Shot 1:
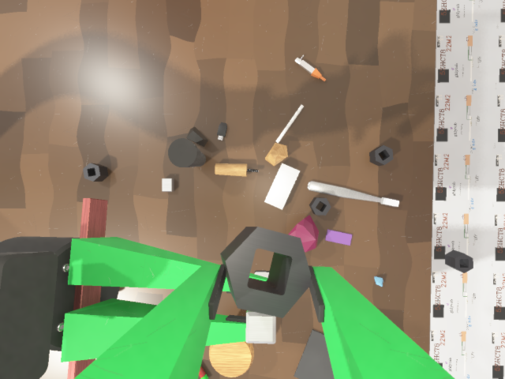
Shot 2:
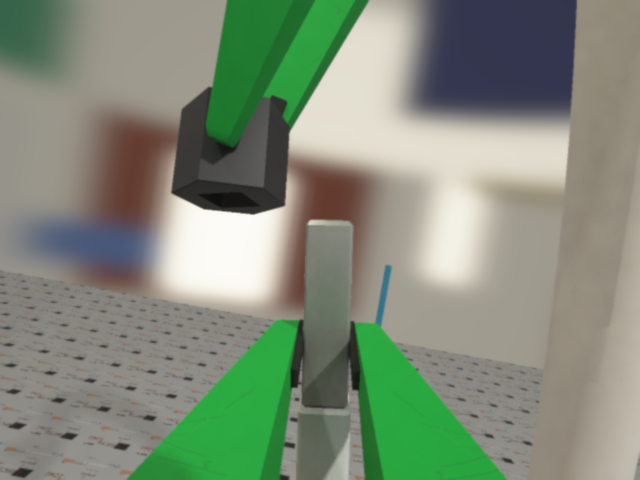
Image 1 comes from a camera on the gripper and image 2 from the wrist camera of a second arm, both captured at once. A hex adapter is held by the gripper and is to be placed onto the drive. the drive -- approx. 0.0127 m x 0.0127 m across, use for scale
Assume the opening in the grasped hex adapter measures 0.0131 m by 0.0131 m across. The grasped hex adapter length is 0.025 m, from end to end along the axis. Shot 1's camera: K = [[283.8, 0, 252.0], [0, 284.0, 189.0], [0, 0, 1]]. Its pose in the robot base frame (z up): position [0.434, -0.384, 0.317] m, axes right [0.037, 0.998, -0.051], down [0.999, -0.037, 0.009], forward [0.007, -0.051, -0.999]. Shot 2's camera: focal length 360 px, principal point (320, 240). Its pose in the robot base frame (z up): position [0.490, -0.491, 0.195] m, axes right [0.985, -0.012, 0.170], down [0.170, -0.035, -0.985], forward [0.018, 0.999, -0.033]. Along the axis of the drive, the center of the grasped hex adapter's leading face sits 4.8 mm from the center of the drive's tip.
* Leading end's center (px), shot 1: (255, 262)
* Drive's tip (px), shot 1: (260, 328)
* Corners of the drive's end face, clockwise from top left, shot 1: (248, 315), (273, 315), (273, 342), (248, 341)
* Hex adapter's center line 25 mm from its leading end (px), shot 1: (270, 271)
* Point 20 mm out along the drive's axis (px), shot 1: (259, 348)
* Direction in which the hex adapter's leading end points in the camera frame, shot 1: [-0.18, 0.12, 0.98]
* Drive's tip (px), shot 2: (329, 220)
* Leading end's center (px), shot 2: (230, 200)
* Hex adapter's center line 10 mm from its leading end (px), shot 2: (233, 166)
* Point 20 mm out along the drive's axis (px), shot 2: (332, 149)
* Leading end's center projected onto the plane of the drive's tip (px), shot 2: (229, 217)
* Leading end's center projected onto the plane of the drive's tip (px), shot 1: (256, 261)

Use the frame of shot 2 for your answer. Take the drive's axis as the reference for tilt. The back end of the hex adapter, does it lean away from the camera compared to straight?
Yes

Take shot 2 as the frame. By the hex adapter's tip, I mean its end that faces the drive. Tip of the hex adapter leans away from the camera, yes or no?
No

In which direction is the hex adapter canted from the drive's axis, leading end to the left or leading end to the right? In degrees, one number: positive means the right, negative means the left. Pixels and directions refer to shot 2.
-2.0

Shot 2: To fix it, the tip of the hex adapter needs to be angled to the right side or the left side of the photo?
It needs to be angled to the right side.

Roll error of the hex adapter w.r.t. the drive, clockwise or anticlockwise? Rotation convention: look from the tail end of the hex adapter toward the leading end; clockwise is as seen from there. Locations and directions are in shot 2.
Clockwise
